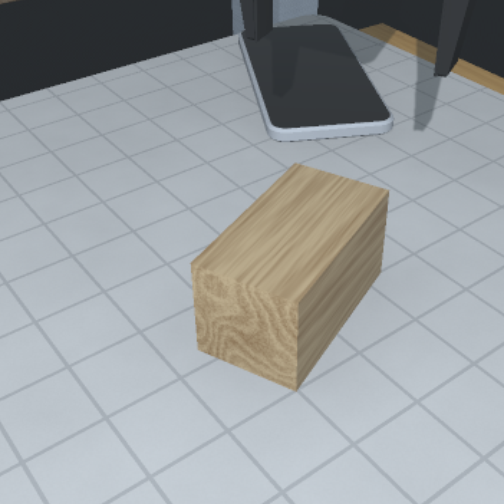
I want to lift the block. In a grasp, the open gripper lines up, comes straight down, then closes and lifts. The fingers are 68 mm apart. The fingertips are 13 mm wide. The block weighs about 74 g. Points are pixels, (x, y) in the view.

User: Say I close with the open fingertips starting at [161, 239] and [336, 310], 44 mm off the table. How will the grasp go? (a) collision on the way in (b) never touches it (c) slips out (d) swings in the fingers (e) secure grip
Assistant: b
